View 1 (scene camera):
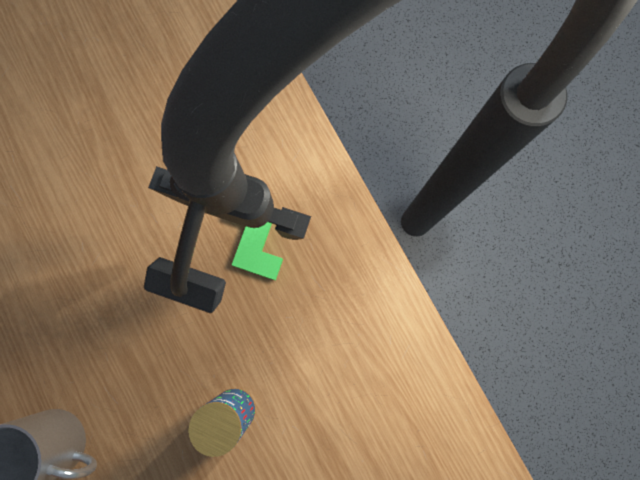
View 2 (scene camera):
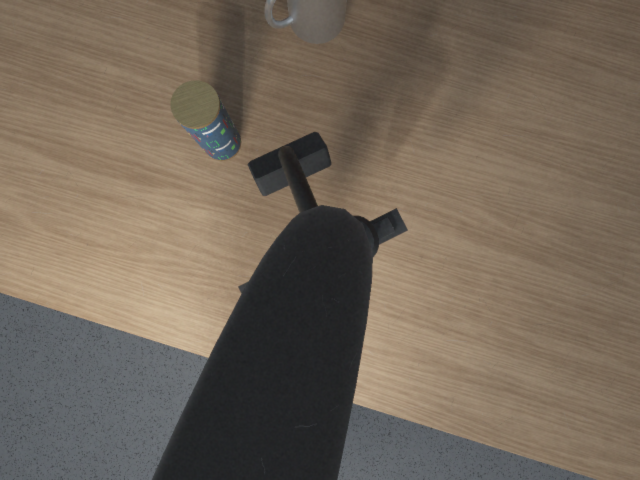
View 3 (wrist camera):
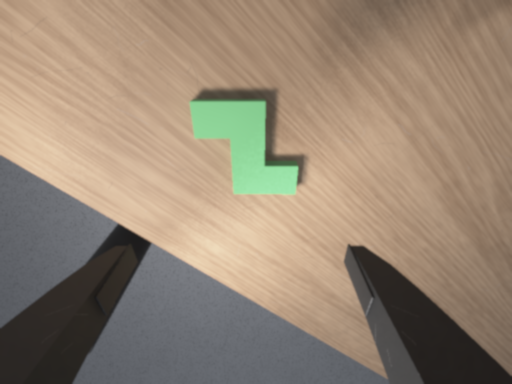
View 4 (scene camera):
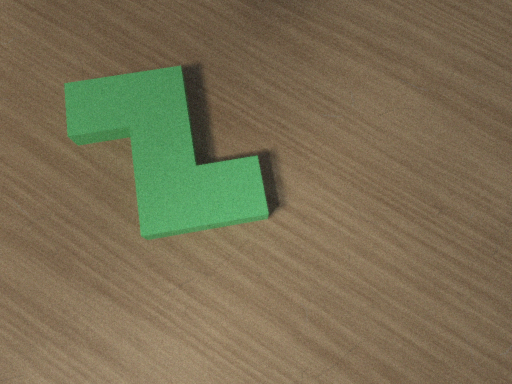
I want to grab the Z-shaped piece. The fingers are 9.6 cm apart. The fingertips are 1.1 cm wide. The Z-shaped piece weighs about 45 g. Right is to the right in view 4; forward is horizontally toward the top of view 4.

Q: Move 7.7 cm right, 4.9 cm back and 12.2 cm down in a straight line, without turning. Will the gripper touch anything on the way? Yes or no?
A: No
